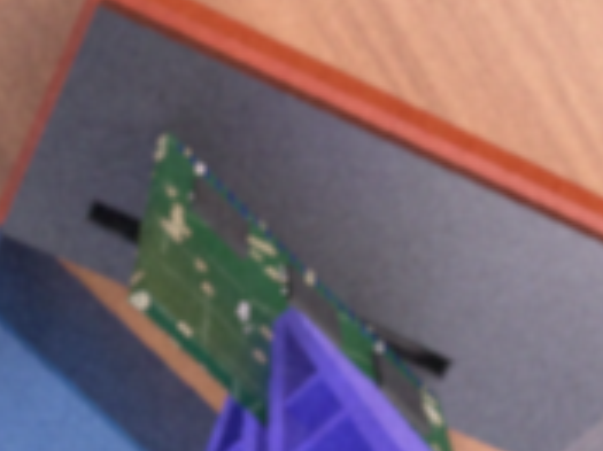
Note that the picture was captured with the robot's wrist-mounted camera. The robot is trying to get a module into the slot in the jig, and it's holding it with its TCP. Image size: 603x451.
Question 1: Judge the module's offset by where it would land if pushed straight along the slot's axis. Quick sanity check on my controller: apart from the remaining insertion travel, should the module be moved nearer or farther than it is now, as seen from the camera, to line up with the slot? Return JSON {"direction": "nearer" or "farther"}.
{"direction": "farther"}

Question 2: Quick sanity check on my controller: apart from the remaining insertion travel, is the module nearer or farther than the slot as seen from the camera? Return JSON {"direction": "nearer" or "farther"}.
{"direction": "nearer"}

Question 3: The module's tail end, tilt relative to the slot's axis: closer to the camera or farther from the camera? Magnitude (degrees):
0°

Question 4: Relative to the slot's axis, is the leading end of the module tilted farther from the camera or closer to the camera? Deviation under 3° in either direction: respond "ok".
ok

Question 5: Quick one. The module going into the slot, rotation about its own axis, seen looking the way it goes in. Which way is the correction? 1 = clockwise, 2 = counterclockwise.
2
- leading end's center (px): (303, 272)
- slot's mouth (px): (272, 292)
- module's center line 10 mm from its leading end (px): (306, 301)
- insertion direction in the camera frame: [-0.02, -0.39, 0.92]
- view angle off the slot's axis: 20°
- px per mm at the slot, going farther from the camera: 8.0
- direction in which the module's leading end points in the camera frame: [-0.02, -0.39, 0.92]
